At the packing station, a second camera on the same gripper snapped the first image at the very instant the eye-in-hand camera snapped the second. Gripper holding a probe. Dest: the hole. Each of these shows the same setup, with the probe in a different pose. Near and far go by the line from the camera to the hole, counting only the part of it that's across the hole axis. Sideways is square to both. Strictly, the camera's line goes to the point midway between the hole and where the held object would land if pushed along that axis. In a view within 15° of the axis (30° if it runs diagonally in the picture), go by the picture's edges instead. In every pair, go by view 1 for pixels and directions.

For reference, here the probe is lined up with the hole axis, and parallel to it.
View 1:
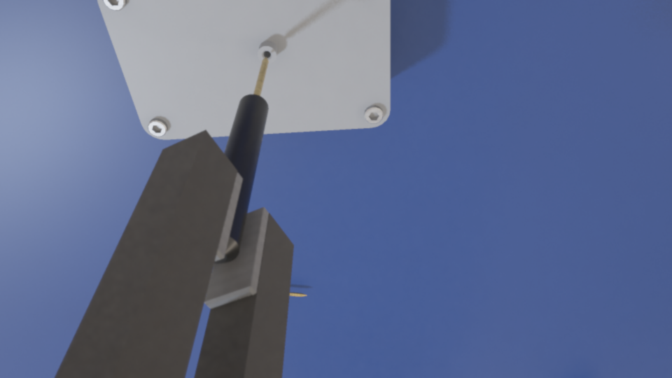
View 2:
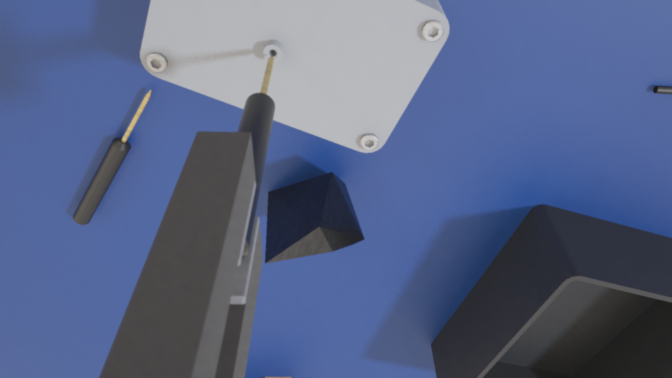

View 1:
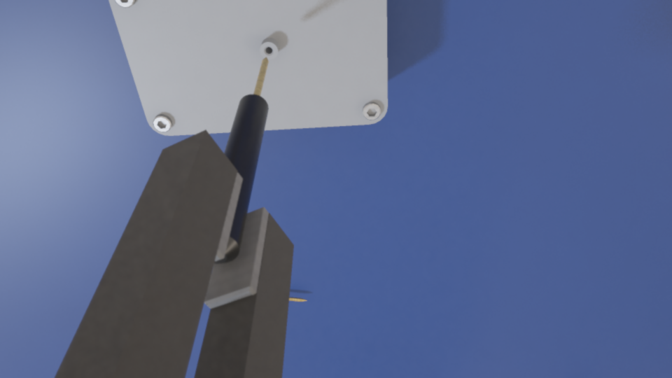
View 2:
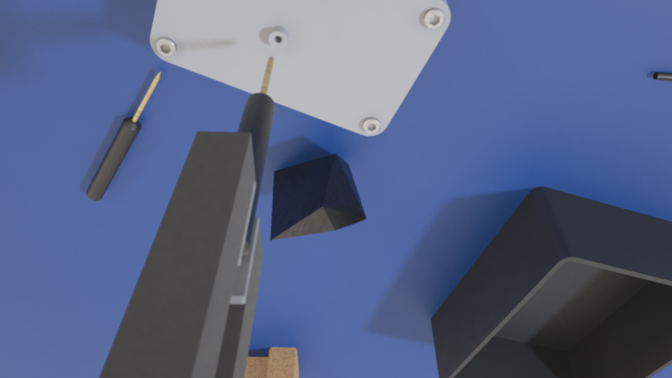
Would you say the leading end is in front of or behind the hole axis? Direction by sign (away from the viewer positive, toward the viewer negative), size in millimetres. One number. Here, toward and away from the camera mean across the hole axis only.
-1.3
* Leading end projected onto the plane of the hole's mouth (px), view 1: (269, 47)

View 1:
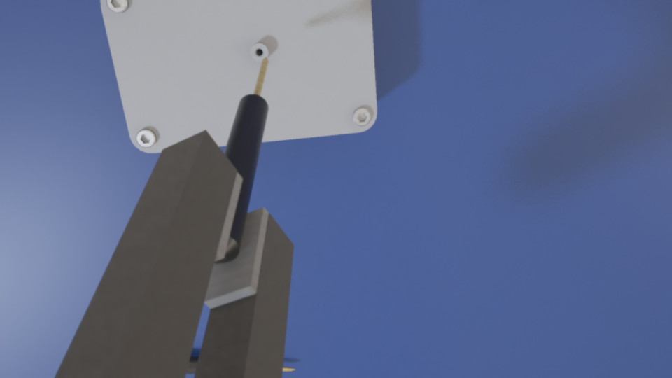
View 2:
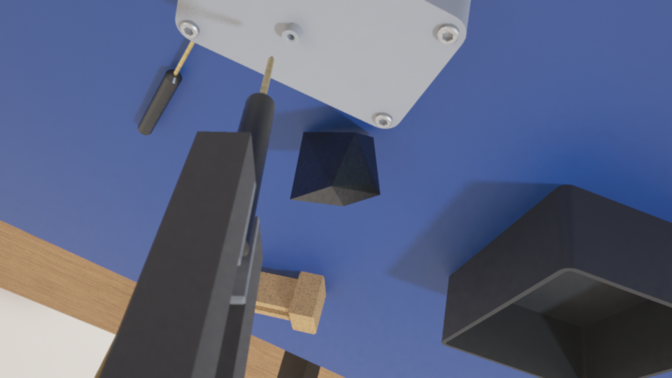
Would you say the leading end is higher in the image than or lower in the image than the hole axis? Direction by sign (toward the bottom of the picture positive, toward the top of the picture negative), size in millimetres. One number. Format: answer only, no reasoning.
0.6
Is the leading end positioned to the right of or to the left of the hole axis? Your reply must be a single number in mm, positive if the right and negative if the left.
2.7
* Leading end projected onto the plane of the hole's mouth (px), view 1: (268, 54)

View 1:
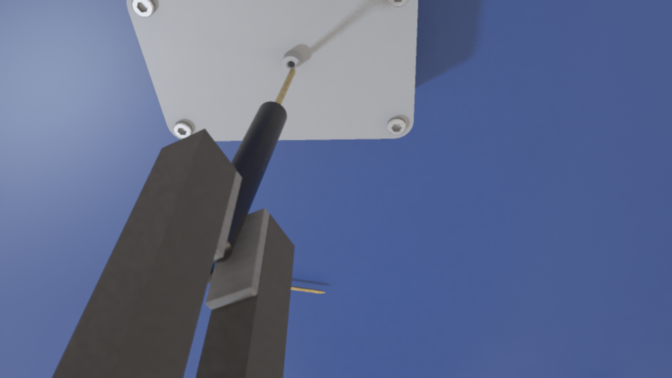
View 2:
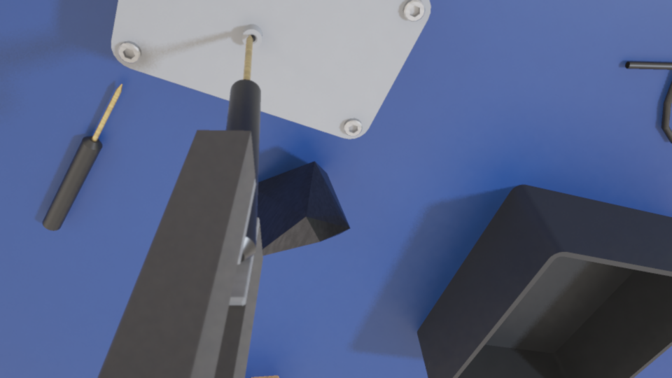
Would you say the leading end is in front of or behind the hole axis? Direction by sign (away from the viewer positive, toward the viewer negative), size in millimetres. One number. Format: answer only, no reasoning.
0.5
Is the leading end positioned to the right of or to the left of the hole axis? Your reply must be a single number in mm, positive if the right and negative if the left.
1.2
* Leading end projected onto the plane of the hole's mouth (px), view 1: (294, 67)

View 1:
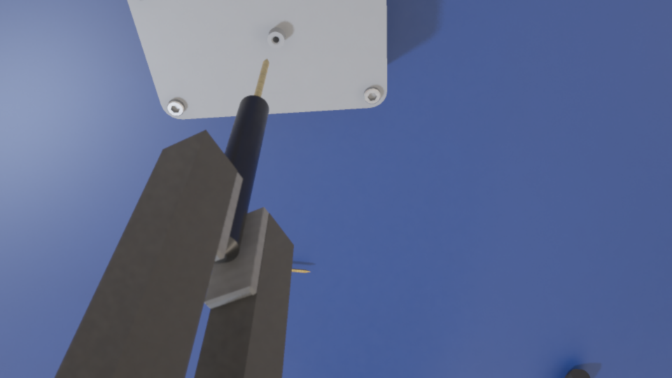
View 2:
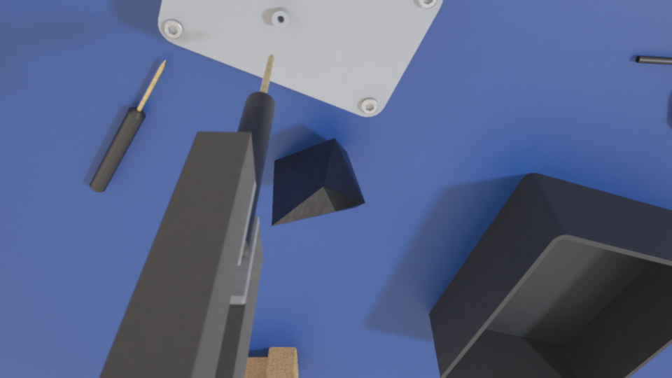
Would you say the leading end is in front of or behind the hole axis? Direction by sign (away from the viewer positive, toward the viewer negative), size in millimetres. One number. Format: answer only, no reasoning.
-2.5
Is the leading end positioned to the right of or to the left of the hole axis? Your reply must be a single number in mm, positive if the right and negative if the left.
-1.3
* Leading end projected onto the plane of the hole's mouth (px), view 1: (273, 32)
